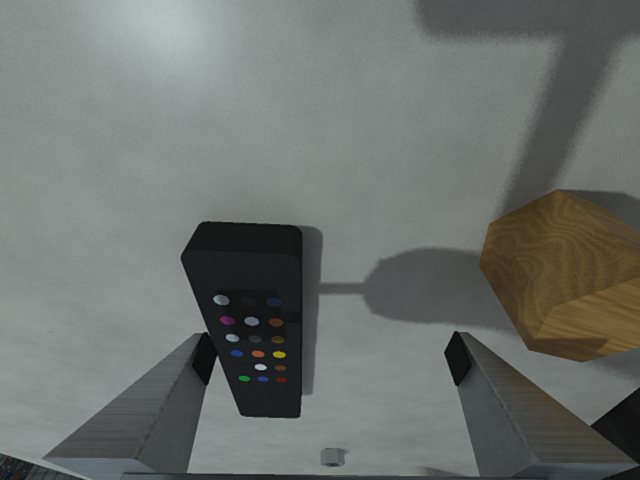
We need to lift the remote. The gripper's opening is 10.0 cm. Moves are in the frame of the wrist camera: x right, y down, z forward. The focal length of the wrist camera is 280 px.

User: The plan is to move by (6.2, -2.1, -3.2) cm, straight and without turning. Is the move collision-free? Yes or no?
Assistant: No

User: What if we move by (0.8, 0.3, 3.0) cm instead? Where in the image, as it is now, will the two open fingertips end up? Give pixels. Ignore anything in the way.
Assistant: (249, 328) and (437, 327)

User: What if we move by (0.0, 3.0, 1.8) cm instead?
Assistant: (227, 388) and (431, 389)

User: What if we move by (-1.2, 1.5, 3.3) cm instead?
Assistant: (214, 346) and (397, 346)

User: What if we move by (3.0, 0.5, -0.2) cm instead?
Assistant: (282, 354) and (523, 354)

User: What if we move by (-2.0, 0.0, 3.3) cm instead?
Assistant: (199, 320) and (383, 319)

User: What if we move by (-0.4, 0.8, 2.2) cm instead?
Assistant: (222, 342) and (420, 341)

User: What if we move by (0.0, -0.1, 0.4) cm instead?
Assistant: (217, 337) and (443, 336)

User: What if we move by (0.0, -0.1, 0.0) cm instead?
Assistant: (214, 340) and (449, 340)
